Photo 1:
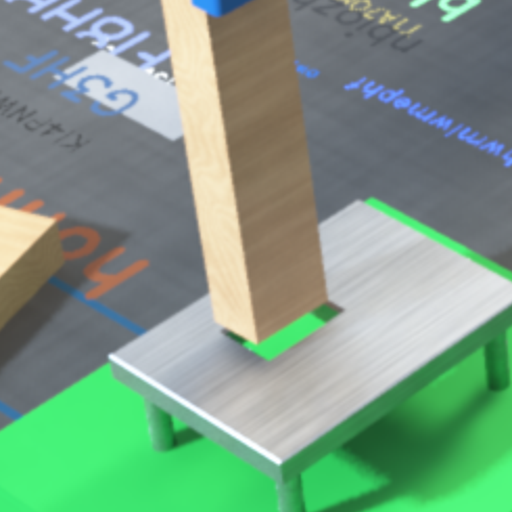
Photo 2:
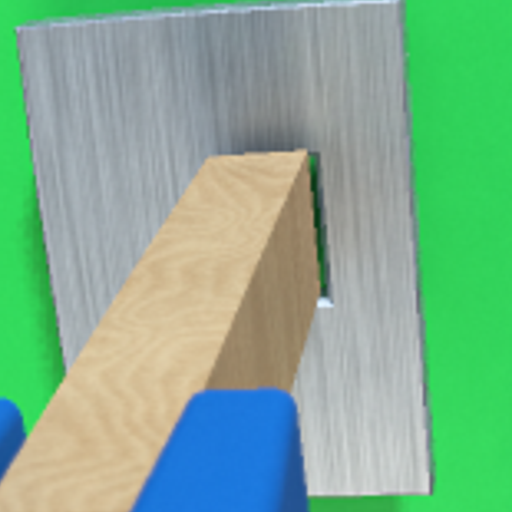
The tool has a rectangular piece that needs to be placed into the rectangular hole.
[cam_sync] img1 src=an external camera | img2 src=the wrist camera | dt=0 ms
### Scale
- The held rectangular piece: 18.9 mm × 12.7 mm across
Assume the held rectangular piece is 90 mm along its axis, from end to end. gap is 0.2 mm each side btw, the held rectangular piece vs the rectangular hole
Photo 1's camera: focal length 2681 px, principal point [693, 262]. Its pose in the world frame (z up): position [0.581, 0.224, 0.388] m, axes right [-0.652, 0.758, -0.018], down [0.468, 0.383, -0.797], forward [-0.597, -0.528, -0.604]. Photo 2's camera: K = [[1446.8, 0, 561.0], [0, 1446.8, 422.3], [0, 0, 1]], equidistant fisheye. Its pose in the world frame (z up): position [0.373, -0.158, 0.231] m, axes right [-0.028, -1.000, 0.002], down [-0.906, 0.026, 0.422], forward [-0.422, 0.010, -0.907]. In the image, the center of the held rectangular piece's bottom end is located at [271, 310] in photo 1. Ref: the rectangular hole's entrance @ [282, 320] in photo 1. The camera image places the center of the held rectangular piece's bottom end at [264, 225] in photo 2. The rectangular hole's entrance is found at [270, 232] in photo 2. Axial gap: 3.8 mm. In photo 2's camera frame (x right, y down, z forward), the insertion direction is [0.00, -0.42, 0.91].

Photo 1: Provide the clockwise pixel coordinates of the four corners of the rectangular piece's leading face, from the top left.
[215, 321], [285, 278], [328, 300], [257, 344]

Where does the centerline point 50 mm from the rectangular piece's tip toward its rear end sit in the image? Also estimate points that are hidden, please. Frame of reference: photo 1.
[239, 95]

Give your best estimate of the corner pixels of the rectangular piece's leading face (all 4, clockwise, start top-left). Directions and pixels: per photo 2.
[208, 156], [307, 150], [320, 292], [224, 297]

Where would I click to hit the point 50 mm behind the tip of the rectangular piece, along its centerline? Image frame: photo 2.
[189, 392]

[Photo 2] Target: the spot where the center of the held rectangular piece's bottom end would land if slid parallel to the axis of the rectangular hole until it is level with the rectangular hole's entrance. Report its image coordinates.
[270, 216]

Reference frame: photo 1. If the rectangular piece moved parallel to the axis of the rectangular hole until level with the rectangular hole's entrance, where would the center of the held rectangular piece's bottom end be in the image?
[274, 325]

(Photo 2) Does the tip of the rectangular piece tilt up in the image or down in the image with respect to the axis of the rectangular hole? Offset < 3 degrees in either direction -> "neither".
neither

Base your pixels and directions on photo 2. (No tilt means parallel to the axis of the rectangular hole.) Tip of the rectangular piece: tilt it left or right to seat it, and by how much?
Right by 2°

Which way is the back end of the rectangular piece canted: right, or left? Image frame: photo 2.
It's canted right.

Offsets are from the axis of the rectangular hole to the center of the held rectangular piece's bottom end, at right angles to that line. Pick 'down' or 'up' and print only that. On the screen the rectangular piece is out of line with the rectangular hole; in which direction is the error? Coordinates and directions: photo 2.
up

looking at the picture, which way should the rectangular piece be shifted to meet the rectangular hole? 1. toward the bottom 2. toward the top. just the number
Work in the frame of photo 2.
1
